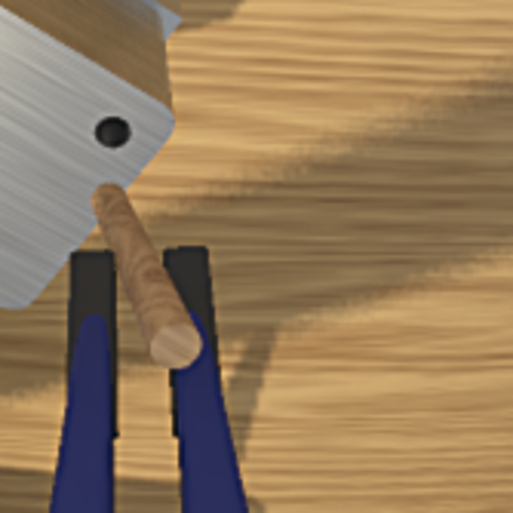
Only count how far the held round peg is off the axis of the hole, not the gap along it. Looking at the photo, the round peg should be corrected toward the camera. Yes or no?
No

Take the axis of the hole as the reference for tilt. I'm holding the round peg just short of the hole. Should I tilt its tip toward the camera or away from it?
Toward the camera.

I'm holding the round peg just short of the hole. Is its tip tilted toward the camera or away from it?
Away from the camera.

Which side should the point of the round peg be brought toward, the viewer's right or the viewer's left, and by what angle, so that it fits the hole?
The viewer's right, 8°
